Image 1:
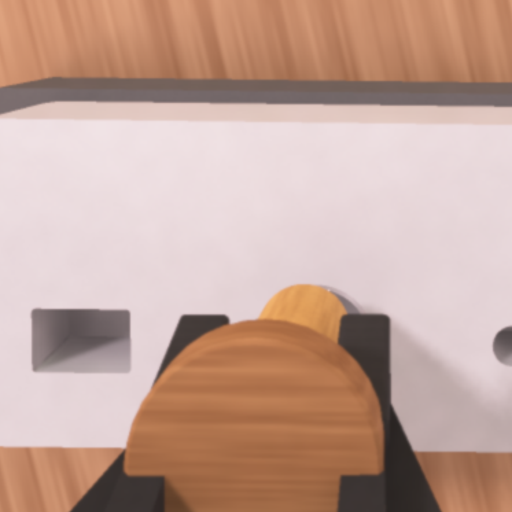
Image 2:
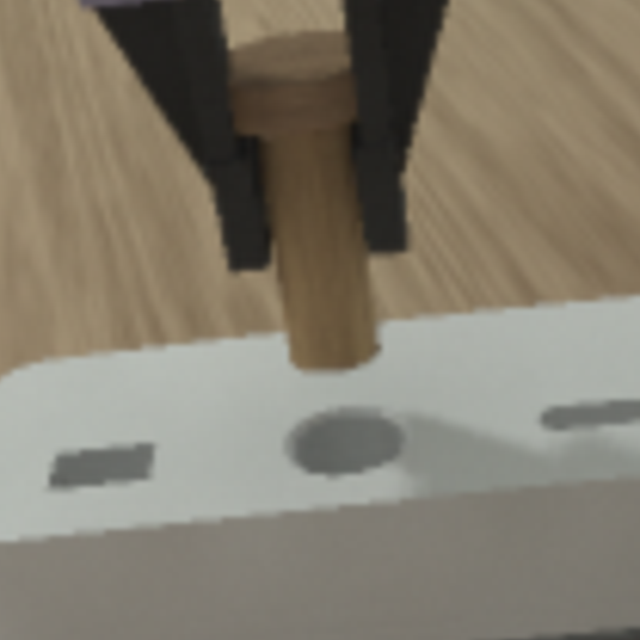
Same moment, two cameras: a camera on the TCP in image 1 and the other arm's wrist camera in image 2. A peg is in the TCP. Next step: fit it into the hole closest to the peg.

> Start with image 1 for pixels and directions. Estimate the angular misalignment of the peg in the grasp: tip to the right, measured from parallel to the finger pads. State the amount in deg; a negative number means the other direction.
0

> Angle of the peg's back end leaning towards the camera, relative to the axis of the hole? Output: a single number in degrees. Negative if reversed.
4

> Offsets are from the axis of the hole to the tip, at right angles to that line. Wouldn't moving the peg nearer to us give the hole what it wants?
No

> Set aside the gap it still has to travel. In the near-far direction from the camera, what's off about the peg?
It's too near the camera.
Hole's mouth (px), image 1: (314, 343)
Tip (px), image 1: (304, 329)
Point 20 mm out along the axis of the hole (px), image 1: (300, 396)
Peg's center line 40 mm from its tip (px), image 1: (263, 440)
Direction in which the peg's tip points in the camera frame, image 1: [0.00, 0.00, 1.00]
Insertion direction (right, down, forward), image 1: [0.00, -0.06, 1.00]
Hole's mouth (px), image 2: (347, 439)
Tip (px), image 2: (335, 352)
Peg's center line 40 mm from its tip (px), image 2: (299, 101)
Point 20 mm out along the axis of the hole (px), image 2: (330, 323)
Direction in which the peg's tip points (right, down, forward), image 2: [0.10, 0.84, 0.54]
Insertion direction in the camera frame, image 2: [0.10, 0.80, 0.59]
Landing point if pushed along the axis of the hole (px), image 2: (344, 417)
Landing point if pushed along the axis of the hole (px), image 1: (311, 304)
